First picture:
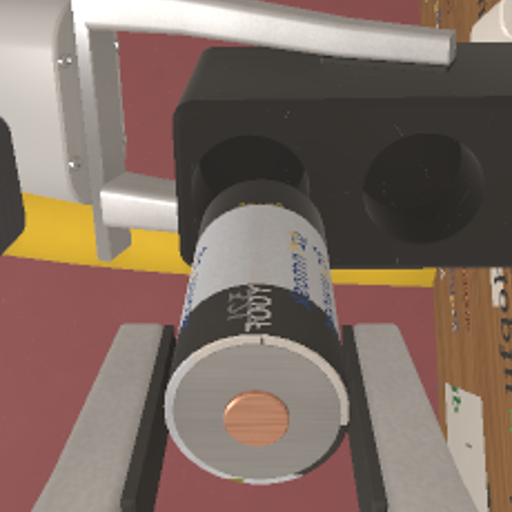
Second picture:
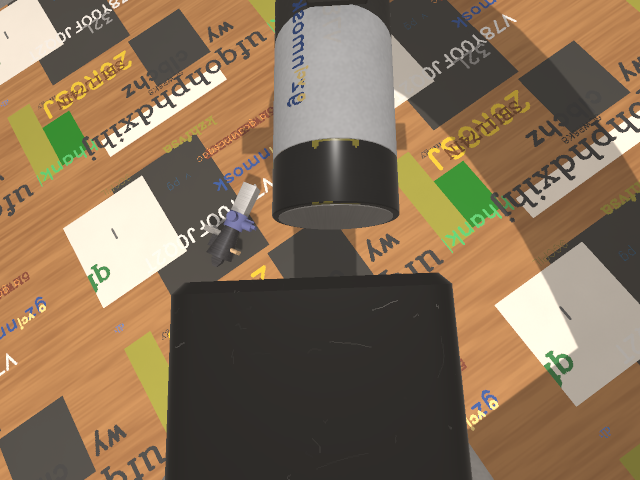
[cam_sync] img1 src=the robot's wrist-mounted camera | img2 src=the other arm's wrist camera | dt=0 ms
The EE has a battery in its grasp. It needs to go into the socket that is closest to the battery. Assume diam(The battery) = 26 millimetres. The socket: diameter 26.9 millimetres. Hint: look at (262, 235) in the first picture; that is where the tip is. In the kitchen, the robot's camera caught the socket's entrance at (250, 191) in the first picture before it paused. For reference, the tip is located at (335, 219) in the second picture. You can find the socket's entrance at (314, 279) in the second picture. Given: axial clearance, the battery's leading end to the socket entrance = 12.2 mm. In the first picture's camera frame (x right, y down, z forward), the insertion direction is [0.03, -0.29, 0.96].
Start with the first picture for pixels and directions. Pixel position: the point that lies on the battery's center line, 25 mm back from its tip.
(259, 306)
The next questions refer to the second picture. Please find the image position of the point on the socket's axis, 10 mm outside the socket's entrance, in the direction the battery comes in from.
(313, 228)
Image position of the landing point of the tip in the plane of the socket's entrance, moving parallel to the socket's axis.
(338, 278)
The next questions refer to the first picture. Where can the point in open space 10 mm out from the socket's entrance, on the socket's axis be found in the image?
(248, 210)
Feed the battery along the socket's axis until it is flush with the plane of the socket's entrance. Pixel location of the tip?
(262, 209)
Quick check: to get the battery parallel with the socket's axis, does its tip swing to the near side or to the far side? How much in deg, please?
2 degrees to the far side
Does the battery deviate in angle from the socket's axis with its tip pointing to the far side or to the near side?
Near side
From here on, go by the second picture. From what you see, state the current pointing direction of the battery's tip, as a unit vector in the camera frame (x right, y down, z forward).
[0.01, 0.99, -0.14]
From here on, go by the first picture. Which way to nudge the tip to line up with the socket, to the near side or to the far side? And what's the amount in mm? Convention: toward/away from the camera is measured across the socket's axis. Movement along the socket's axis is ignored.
4.4 mm to the near side
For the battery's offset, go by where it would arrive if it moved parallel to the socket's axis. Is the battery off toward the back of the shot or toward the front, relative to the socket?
Toward the back
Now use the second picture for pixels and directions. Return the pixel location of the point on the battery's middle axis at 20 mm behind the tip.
(333, 129)
